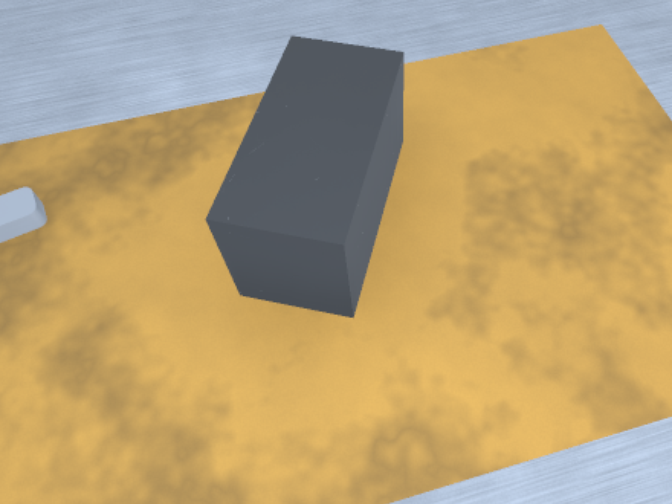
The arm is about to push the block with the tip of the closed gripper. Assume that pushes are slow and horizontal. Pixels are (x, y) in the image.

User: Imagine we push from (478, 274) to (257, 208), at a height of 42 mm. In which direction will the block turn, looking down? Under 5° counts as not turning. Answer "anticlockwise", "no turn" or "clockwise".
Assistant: clockwise
